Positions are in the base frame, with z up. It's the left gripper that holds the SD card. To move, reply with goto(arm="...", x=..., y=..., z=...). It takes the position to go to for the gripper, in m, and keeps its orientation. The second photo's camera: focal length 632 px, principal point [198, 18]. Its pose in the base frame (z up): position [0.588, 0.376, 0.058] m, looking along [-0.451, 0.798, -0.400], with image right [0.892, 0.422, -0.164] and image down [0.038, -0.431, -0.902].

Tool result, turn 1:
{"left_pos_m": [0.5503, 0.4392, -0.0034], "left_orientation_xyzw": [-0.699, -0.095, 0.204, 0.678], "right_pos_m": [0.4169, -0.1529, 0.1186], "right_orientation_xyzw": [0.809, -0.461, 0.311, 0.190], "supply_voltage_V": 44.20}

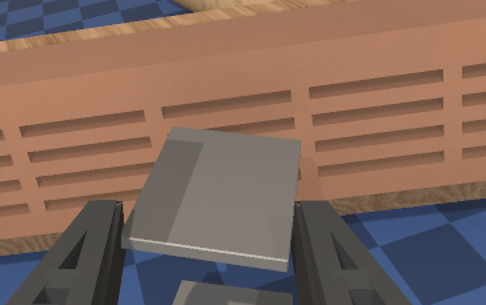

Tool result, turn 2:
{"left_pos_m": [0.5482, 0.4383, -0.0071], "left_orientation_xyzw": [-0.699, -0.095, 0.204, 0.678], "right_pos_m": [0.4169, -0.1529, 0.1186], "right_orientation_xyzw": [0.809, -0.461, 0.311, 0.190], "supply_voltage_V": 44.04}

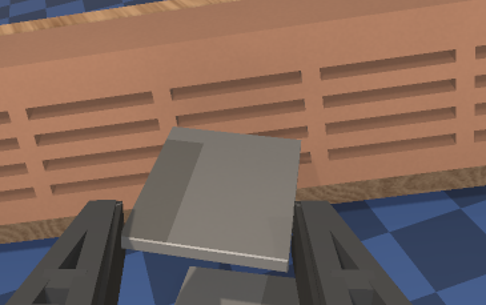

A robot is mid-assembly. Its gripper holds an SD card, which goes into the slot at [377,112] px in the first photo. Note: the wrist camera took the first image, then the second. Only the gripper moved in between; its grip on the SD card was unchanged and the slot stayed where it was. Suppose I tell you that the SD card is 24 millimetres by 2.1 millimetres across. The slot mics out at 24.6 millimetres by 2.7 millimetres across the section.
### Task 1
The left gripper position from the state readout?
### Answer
[0.5482, 0.4383, -0.0071]

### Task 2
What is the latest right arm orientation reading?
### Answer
[0.809, -0.461, 0.311, 0.190]

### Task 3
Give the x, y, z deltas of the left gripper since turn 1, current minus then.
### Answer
[-0.0021, -0.0009, -0.0037]
